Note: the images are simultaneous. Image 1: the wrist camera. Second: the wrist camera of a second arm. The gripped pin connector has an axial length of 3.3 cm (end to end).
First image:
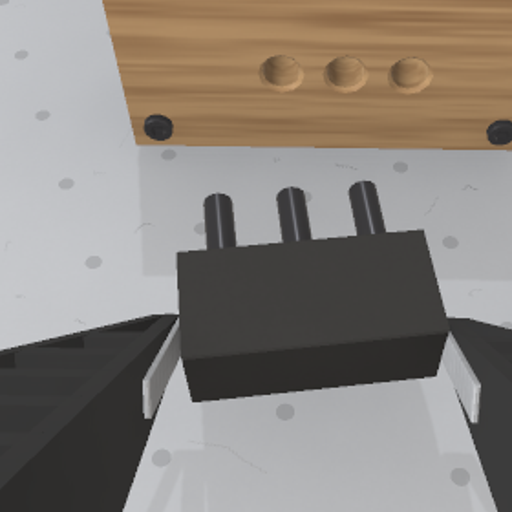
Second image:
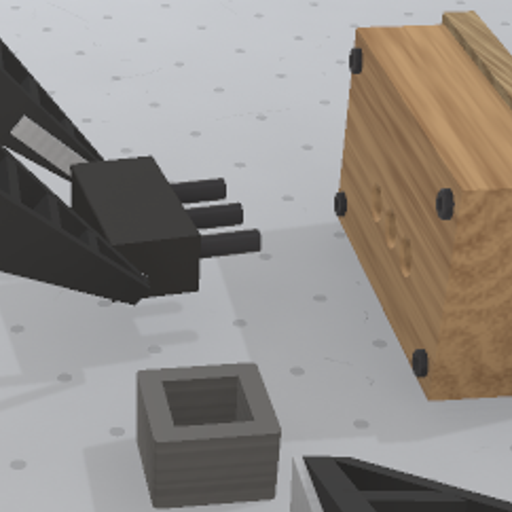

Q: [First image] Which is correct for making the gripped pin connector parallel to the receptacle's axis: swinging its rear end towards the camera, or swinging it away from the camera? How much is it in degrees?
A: 0°
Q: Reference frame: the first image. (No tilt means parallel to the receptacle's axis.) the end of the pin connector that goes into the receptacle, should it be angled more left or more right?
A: right
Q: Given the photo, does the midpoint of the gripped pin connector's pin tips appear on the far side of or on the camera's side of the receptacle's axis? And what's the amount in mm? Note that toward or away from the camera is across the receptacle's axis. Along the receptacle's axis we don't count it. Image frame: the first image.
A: camera's side, 0.3 mm
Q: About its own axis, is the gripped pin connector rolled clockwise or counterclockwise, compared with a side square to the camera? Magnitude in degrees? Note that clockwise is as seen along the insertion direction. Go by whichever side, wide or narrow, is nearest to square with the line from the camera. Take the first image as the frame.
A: clockwise, 5°
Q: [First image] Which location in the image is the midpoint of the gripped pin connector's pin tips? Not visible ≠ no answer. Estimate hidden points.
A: (290, 196)
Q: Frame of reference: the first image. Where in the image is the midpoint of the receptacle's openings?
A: (345, 75)
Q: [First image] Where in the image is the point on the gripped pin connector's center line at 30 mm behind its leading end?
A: (314, 351)
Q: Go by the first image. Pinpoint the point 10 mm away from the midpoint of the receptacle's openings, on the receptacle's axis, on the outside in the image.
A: (346, 112)
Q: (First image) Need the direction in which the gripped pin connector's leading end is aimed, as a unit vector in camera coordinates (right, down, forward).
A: [-0.13, -0.84, 0.54]
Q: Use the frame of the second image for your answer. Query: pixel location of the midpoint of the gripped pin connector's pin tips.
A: (240, 213)
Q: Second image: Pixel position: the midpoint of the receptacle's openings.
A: (390, 228)
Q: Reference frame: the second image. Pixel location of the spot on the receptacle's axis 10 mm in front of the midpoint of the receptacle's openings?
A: (344, 231)
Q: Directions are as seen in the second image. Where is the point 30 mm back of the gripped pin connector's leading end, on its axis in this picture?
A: (103, 229)
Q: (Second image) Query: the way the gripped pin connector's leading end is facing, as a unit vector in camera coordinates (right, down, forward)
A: [0.97, -0.15, 0.21]
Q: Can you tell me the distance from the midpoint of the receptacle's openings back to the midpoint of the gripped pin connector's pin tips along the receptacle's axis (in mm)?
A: 30.5 mm
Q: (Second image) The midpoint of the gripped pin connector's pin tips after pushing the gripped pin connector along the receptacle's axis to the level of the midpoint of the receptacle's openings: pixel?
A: (379, 207)
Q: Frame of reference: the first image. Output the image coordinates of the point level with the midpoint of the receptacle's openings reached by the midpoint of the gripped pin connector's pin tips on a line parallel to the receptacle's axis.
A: (294, 73)
